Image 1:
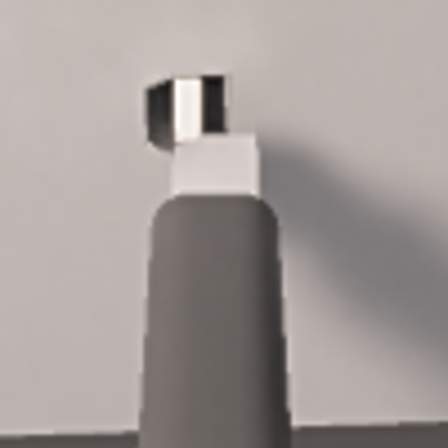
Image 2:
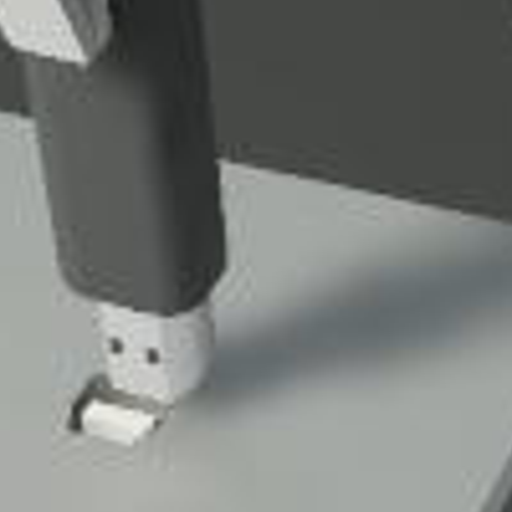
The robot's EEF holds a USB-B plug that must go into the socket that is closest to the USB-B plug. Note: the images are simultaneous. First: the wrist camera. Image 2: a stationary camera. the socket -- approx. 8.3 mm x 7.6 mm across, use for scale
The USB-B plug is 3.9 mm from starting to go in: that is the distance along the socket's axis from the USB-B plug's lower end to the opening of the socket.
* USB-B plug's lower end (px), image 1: [215, 171]
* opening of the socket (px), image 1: [188, 115]
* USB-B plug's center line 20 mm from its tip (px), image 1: [215, 321]
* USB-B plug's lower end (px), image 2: [159, 369]
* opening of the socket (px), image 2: [117, 410]
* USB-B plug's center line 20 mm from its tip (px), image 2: [135, 198]
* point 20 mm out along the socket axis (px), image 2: [89, 235]
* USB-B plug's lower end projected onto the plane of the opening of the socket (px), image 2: [164, 402]
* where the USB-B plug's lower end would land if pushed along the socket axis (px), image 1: [213, 147]
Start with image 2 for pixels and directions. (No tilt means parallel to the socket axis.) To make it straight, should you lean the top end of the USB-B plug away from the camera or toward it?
away
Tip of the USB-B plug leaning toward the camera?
No
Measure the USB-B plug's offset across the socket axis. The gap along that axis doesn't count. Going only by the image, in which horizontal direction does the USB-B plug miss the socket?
Rightward
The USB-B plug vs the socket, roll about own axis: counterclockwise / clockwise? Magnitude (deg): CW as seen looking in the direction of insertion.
0°
